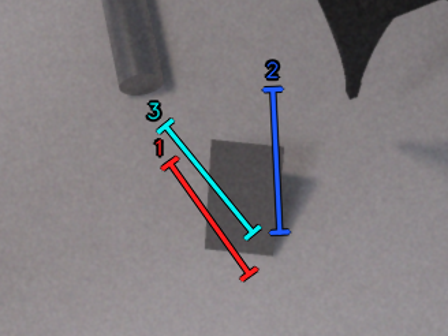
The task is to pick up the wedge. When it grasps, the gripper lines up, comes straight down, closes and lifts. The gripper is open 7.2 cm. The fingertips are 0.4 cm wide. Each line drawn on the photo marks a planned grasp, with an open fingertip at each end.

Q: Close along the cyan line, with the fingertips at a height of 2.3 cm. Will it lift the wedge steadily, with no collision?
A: No
